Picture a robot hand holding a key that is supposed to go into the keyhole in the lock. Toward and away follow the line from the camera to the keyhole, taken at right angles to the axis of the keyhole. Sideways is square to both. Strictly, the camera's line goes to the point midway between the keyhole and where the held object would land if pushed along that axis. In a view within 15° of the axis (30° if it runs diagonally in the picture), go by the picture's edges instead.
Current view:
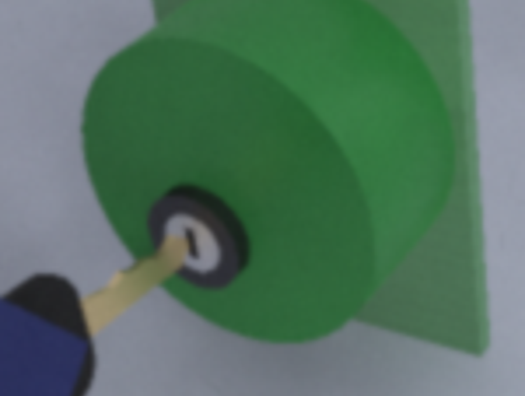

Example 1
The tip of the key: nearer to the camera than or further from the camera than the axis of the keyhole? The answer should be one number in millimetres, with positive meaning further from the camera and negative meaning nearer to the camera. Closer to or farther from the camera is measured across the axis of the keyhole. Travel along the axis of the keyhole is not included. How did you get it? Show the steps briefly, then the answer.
Leading end at [184, 242], keyhole at [192, 243]
Gap along the axis ≈ 0.2 mm
Pushed straight in, it lands at [184, 241]
Its miss has a component of 4.0 px further from the camera
Scale that way ≈ 3.13 px/mm
Offset = 4.0 / 3.13 = 1.3 mm
Answer: 1.3

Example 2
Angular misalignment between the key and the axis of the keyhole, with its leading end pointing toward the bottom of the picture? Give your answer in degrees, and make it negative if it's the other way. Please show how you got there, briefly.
Leading end at [184, 242]
30 mm back along its center line: [83, 319]
If it were straight, that would be at [89, 330]
The difference has a component of 11.5 px toward the top of the picture
At about 5.46 px/mm, that's 11.5 / 5.46 = 2.1 mm
Its rear end leans asin(2.1 / 30) = 4° that way, so its leading end points toward the bottom of the picture
Answer: 4

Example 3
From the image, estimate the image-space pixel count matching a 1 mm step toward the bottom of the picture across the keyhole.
5.1

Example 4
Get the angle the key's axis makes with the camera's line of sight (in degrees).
51 degrees
